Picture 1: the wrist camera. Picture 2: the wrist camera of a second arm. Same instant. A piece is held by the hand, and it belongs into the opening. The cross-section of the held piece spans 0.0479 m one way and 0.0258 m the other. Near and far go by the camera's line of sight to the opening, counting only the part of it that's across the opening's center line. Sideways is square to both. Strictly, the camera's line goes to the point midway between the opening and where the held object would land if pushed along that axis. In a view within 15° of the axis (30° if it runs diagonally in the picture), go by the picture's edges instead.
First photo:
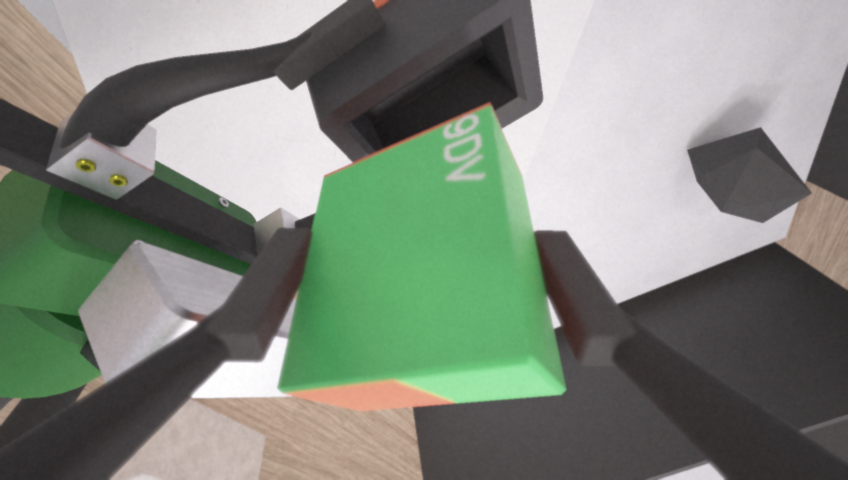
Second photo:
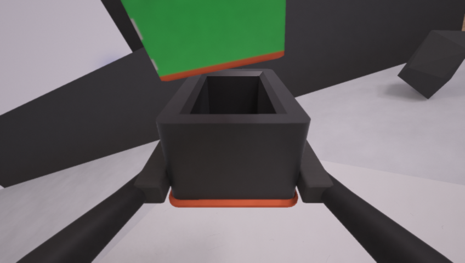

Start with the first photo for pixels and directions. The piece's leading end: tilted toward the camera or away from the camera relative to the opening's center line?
Away
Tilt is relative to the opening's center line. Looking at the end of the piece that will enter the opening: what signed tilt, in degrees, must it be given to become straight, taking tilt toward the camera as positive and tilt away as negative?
9°
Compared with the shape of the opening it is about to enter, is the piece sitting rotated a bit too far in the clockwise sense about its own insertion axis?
No
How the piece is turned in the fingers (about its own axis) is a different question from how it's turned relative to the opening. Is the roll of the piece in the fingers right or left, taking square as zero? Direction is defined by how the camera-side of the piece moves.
Left
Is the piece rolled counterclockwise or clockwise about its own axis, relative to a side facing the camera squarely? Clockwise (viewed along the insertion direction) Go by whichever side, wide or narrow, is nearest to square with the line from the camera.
Counterclockwise
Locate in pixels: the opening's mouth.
(442, 112)
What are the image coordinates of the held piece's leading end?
(423, 173)
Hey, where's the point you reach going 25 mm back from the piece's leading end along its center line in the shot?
(422, 250)
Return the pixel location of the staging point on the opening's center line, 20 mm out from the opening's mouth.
(467, 156)
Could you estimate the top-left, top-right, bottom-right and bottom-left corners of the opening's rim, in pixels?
(352, 126), (505, 28), (520, 100), (394, 175)
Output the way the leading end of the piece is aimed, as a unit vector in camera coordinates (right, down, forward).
[0.01, -0.83, 0.55]
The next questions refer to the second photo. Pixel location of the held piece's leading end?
(217, 30)
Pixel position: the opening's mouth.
(233, 86)
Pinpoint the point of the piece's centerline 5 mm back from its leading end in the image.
(213, 11)
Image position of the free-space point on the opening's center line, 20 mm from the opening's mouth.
(232, 30)
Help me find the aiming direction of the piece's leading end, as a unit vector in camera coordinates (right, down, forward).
[0.16, 0.66, 0.73]
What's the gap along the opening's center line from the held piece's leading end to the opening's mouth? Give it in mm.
21 mm
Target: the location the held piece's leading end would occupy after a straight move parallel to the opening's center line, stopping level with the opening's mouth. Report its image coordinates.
(219, 97)
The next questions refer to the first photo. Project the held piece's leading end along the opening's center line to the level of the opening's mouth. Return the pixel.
(400, 125)
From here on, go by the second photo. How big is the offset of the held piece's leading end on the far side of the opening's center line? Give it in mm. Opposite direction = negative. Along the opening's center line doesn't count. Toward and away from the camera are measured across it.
-13
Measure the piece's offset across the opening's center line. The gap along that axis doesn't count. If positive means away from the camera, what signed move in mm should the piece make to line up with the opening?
+13 mm
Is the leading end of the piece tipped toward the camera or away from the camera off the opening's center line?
Away
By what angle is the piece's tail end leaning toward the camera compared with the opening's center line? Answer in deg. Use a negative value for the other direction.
+17
